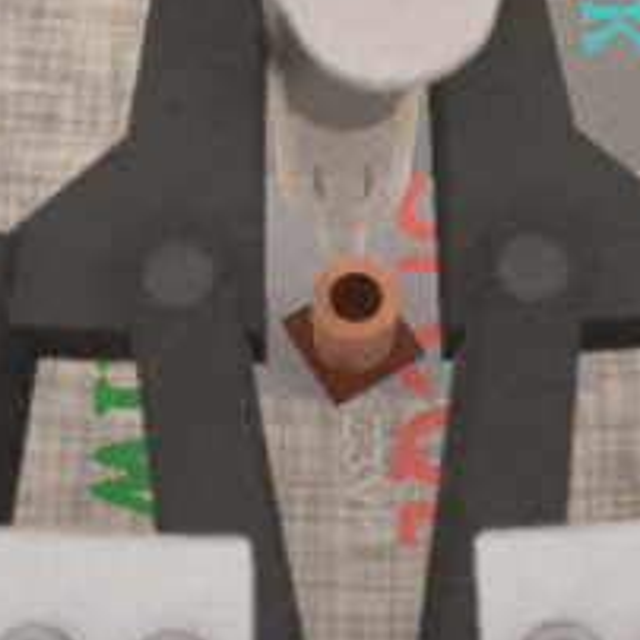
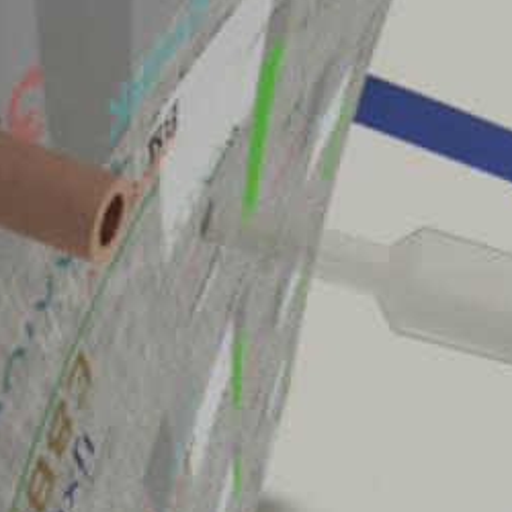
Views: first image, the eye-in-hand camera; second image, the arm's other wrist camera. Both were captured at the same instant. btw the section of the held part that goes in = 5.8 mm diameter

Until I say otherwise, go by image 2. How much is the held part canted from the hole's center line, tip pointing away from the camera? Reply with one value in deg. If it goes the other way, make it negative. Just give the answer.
-2
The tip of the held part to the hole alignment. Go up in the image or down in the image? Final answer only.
down
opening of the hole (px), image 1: [356, 297]
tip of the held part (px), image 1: [342, 246]
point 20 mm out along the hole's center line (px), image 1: [359, 255]
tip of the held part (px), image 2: [207, 218]
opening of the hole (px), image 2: [111, 220]
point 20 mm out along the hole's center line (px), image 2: [269, 277]
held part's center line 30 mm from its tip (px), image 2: [457, 293]
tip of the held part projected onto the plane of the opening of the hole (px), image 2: [123, 188]
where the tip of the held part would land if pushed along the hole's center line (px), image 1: [341, 269]
